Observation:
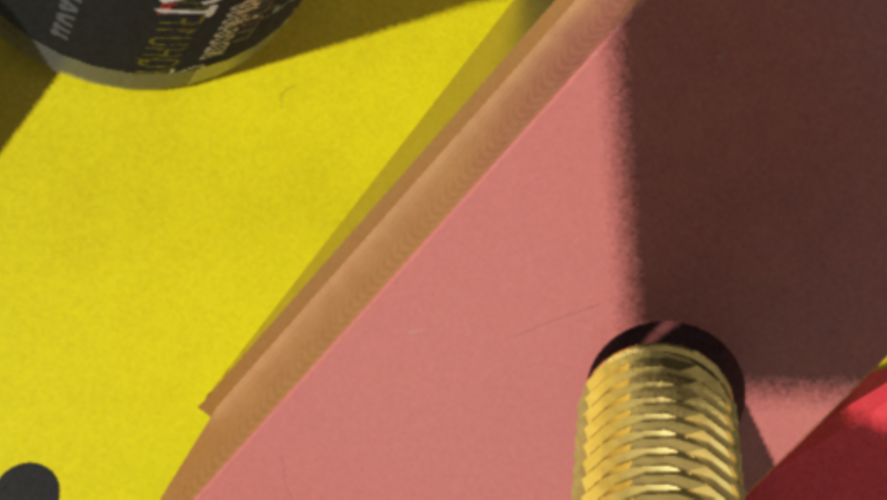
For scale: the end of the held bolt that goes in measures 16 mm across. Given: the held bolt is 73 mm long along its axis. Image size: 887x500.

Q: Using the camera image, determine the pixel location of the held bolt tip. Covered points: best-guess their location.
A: (657, 406)
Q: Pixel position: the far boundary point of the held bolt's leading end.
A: (652, 466)
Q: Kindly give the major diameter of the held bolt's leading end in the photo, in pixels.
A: 145 px
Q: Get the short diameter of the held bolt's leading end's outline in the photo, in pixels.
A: 121 px
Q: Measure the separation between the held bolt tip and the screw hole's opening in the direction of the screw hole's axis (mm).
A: 2 mm
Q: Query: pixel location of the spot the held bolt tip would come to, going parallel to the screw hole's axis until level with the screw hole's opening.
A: (658, 393)
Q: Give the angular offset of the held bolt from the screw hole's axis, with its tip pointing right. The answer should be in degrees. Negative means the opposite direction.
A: -3
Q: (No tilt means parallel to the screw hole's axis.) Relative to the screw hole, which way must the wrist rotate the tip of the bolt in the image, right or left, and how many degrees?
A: Right, 3 degrees
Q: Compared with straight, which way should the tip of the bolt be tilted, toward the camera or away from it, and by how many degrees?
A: Away from the camera, 5°
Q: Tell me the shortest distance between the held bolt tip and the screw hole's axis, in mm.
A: 1 mm
